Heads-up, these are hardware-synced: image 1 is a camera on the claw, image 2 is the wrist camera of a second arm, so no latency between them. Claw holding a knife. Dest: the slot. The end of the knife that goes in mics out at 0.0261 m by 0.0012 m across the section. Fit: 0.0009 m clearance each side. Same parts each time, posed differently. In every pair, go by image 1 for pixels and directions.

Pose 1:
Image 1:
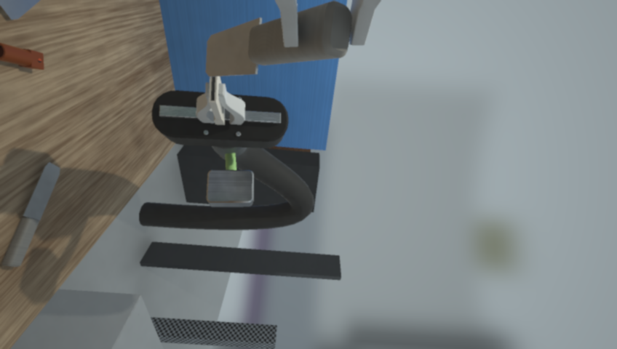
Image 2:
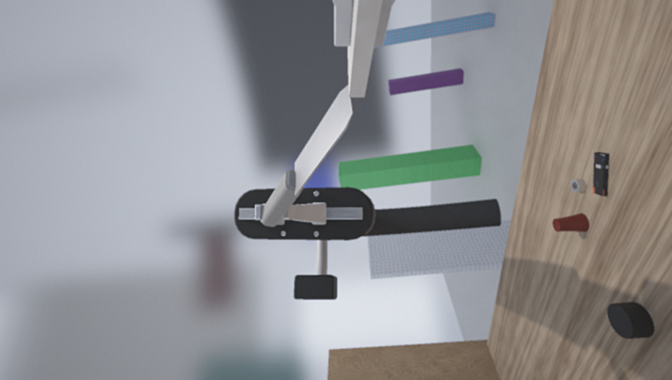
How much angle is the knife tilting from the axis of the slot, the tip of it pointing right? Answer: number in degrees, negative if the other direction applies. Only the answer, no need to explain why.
-19.8
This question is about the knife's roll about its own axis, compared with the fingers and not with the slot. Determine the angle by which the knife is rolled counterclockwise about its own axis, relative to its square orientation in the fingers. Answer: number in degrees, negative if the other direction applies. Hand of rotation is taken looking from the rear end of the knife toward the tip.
-10.7
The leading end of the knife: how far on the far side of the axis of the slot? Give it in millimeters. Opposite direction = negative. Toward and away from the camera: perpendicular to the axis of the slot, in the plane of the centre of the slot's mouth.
3.9
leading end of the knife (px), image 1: (206, 57)
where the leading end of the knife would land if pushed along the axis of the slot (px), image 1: (213, 79)
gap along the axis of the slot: 35.4 mm

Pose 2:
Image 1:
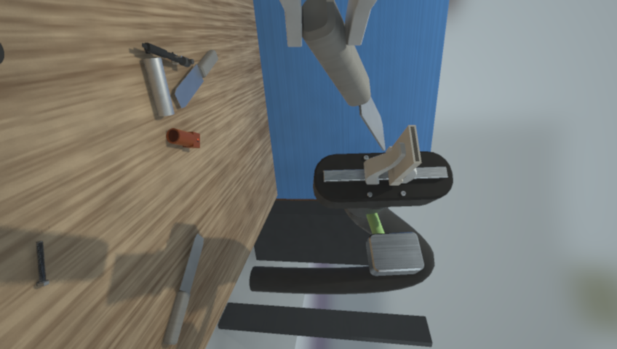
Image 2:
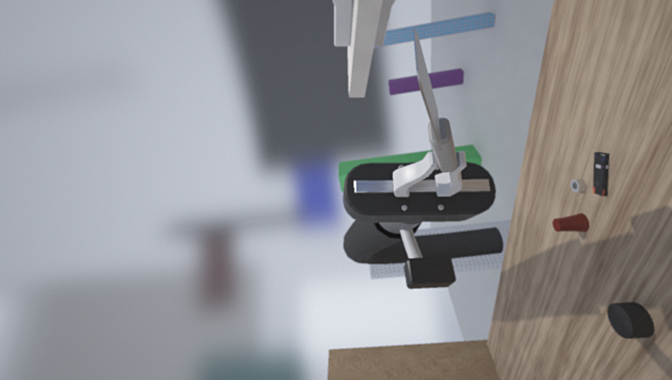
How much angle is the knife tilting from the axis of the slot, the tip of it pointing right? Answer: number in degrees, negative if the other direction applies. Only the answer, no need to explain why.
24.3
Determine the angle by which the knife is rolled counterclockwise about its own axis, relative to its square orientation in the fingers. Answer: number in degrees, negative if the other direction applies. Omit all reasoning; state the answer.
0.7
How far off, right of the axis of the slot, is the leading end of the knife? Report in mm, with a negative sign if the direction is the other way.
-23.2
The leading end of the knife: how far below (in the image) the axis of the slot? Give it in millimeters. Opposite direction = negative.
-4.8
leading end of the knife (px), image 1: (383, 136)
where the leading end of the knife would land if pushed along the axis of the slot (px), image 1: (383, 137)
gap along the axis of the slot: 1.2 mm

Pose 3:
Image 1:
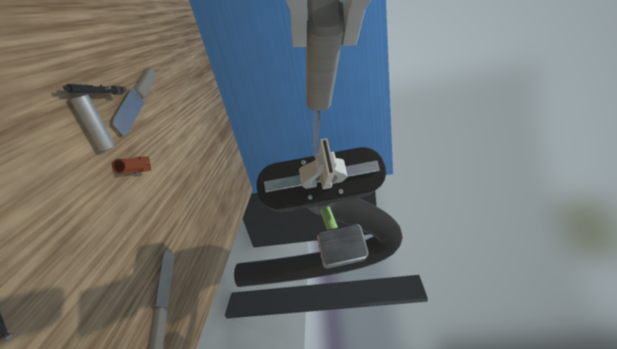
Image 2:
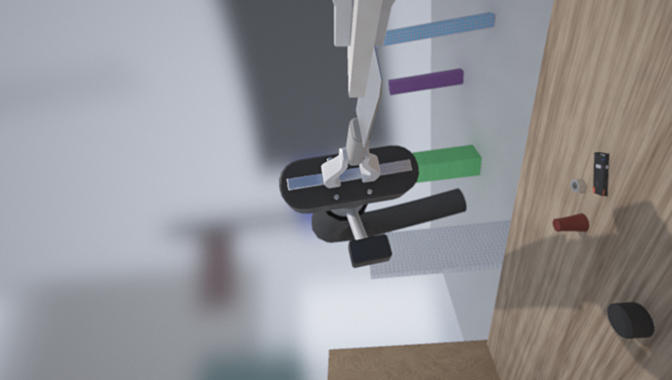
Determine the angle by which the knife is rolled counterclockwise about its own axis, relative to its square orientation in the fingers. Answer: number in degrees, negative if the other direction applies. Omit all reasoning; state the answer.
0.0
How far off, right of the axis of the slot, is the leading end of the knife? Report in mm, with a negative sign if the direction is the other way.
-12.1
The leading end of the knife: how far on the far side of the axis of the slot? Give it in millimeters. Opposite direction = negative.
4.4
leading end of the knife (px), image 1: (314, 144)
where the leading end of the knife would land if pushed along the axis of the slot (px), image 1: (313, 148)
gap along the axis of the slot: 10.3 mm
